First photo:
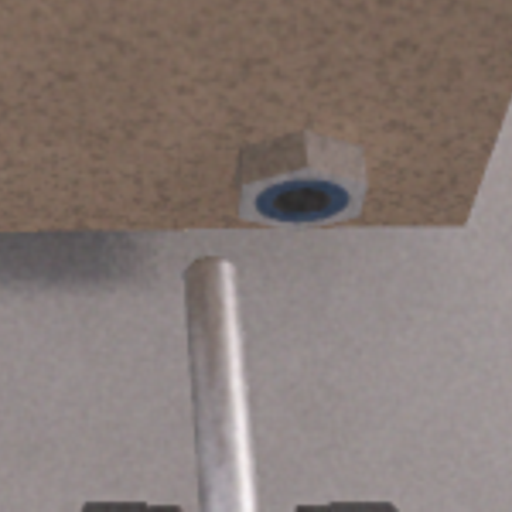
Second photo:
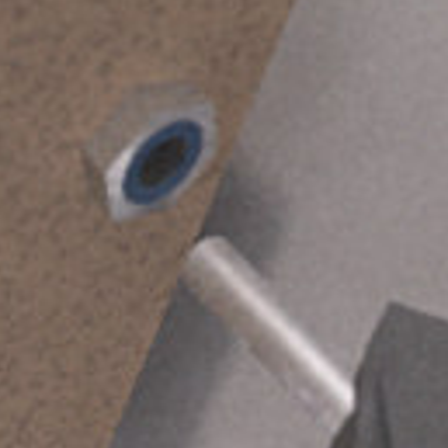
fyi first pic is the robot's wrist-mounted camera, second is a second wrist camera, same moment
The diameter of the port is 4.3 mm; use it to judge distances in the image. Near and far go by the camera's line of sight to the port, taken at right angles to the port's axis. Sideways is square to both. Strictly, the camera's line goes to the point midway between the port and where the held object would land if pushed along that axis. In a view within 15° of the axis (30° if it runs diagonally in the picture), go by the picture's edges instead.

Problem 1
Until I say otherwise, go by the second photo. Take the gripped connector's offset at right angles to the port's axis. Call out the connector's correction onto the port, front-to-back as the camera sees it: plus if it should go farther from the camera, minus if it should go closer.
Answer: -7.5 mm
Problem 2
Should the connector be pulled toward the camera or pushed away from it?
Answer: pulled
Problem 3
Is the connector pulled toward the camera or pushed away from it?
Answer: pushed
